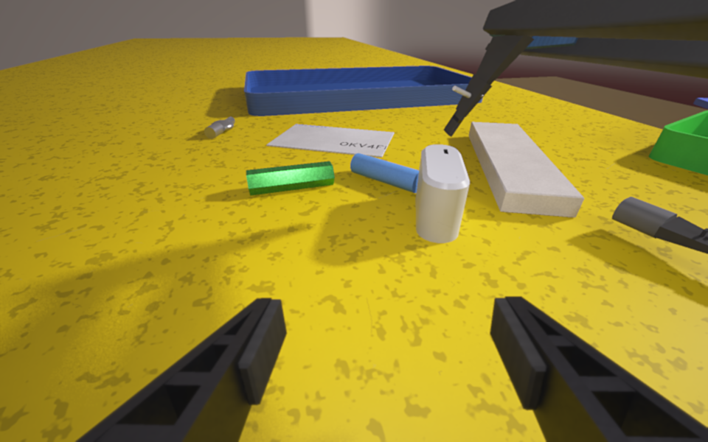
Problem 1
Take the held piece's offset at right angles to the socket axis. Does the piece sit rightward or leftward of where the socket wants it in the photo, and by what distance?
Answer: Leftward, 0.8 mm
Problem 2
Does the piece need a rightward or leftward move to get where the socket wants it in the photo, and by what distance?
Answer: Rightward, 0.8 mm
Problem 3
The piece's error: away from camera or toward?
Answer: Toward the camera.
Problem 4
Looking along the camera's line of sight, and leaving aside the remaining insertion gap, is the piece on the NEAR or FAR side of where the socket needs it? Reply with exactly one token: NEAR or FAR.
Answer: NEAR
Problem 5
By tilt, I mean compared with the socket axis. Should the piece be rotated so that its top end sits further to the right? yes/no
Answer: no
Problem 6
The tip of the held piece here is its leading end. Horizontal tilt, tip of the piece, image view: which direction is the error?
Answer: Left
